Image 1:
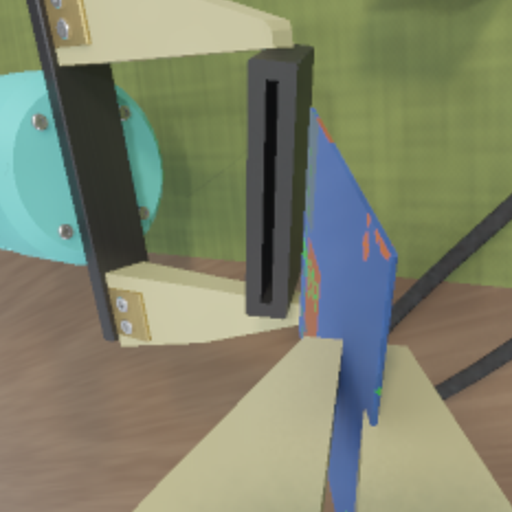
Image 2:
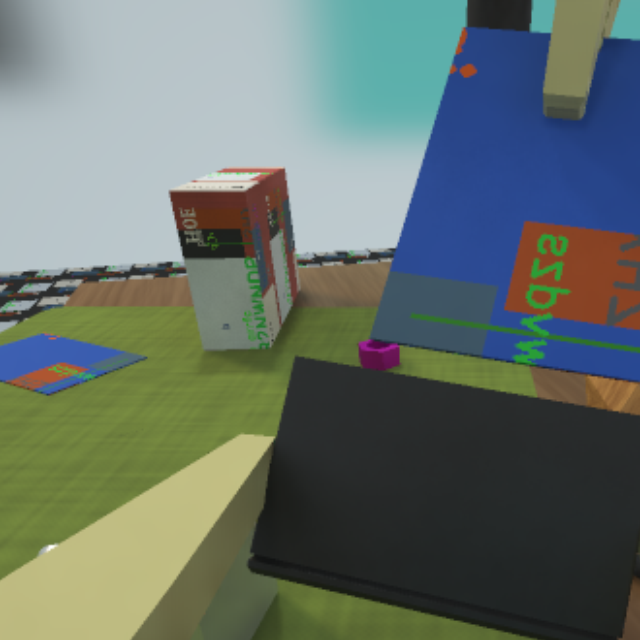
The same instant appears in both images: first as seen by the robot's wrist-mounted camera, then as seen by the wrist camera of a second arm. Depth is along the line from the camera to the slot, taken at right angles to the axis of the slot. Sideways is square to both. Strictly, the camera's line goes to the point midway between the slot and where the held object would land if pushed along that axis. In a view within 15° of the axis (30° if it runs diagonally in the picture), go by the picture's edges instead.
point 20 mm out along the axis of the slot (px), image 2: (495, 285)
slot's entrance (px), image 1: (268, 200)
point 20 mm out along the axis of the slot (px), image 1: (254, 227)
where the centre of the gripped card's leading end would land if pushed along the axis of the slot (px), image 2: (491, 405)
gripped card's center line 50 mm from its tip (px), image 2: (547, 157)
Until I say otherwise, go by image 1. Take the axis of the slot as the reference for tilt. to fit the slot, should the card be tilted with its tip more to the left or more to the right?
right
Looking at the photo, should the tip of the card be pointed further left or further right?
It should be pointed further right.
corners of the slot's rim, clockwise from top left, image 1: (265, 79), (278, 80), (271, 304), (260, 303)
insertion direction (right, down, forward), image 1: [0.02, -0.49, 0.87]
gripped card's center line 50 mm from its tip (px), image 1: (334, 323)
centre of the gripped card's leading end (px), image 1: (305, 226)
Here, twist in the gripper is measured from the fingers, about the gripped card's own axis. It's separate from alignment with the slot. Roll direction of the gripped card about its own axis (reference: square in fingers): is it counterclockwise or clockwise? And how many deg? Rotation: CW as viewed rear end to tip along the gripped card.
0°
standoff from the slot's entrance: 9.1 mm
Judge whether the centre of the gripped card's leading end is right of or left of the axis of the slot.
right
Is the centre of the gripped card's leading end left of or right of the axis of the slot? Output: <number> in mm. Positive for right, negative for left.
10.4
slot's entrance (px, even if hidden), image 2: (473, 392)
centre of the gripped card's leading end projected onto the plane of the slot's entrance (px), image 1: (310, 214)
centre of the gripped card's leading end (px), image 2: (500, 360)
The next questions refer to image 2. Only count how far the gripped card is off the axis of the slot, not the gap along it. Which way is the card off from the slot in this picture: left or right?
right
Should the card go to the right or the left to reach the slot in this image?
The left
